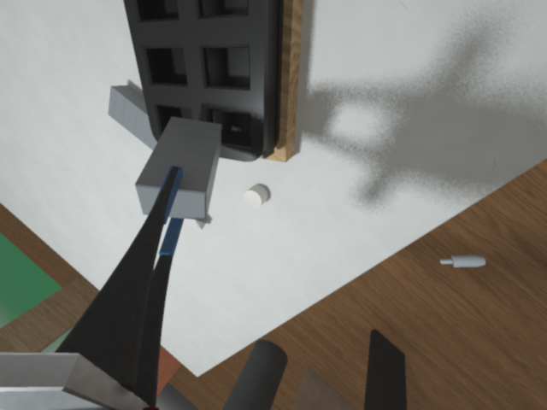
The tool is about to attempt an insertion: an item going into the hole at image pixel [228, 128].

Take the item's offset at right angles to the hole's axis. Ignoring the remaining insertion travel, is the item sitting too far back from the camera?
Yes.
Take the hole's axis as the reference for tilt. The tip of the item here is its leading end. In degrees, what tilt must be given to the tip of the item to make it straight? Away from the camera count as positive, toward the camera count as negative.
-19.0°
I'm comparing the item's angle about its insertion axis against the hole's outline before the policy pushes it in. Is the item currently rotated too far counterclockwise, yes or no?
No.
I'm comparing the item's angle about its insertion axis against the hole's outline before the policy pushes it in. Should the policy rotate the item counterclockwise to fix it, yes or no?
Yes.
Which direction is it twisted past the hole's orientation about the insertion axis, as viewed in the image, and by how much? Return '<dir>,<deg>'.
clockwise,12.8
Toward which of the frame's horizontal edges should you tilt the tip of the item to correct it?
Toward the bottom edge
